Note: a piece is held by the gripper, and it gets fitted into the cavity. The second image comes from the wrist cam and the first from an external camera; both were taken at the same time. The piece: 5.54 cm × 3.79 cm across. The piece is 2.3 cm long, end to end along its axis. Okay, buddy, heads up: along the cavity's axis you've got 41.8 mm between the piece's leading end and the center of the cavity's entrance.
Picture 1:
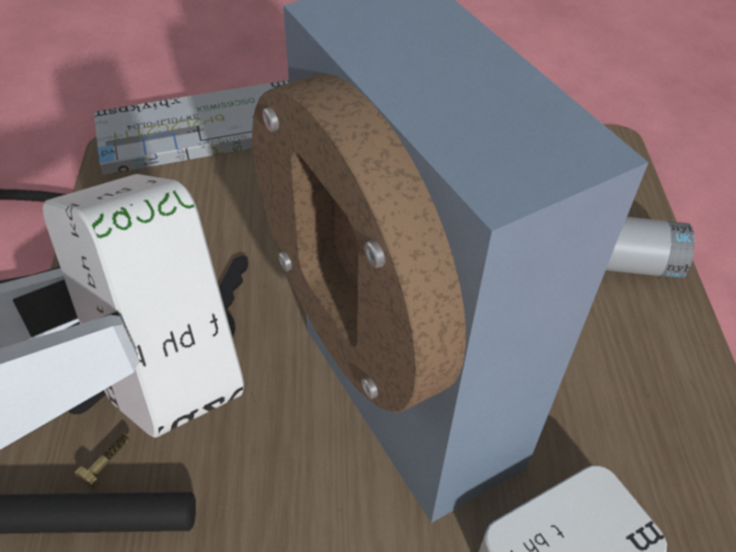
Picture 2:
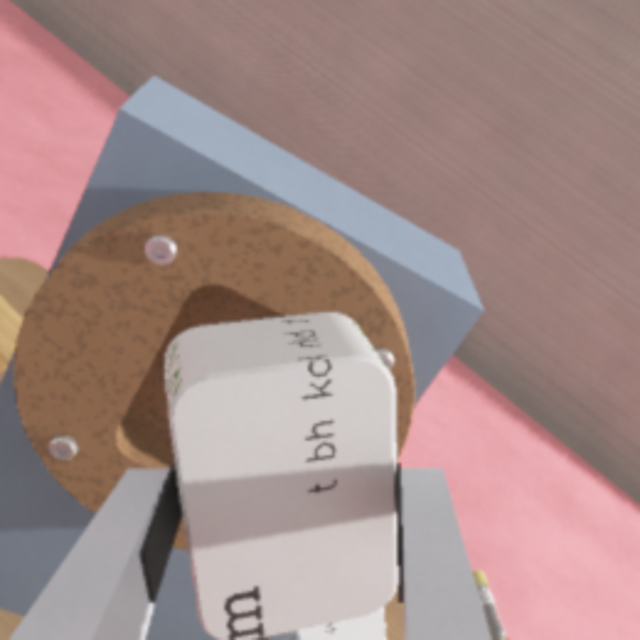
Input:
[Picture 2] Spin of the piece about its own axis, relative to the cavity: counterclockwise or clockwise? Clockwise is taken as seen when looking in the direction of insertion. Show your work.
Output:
Across its leading end, its midline runs from (182, 461) to (362, 434)
Matched to the cavity, that would run from (190, 415) to (351, 476)
So it's rolled about 32° counterclockwise
=> Counterclockwise
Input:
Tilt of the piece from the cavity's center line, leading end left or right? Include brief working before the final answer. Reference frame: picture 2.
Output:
Leading end at (274, 447)
20 mm back along its center line: (291, 499)
If it were straight, that would be at (269, 508)
The difference has a component of 20.2 px right
At about 5.56 px/mm, that's 20.2 / 5.56 = 3.6 mm
Its tail end leans asin(3.6 / 20) = 10° that way, so its leading end points left
=> Left
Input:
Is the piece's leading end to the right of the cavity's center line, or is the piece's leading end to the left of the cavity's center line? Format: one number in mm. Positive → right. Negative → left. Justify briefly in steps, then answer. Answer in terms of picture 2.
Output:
Leading end at (274, 447), cavity at (222, 399)
Gap along the axis ≈ 41.8 mm
Pushed straight in, it lands at (282, 352)
Its miss has a component of 52.7 px right
Scale that way ≈ 4.06 px/mm
Offset = 52.7 / 4.06 = 13.0 mm
=> 13.0
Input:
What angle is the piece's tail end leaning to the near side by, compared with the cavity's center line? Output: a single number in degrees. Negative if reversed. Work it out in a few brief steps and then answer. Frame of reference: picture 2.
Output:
Leading end at (274, 447)
20 mm back along its center line: (291, 499)
If it were straight, that would be at (269, 508)
The difference has a component of 10.6 px to the near side
At about 4.45 px/mm, that's 10.6 / 4.45 = 2.4 mm
Its tail end leans asin(2.4 / 20) = 7° that way, so its leading end points to the far side
=> 7
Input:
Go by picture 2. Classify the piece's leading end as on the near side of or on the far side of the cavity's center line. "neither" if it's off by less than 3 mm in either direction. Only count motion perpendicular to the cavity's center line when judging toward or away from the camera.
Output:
Near side
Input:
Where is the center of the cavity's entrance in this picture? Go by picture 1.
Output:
(324, 254)
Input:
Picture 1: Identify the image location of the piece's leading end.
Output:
(187, 283)
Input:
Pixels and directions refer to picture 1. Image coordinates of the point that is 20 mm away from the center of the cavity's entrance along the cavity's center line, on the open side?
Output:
(262, 280)
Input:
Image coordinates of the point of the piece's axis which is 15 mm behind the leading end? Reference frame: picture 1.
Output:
(131, 305)
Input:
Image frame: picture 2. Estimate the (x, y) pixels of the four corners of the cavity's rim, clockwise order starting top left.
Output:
(199, 272), (344, 346), (241, 506), (106, 449)
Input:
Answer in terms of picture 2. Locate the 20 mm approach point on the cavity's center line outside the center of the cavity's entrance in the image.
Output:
(213, 442)
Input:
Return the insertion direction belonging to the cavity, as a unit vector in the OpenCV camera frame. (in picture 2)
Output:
[-0.06, -0.50, 0.86]
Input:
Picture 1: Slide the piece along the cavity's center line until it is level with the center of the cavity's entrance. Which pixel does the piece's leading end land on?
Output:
(335, 224)
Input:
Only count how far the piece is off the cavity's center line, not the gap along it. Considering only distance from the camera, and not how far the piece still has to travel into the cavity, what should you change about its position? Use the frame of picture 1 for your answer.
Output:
Move it farther from the camera
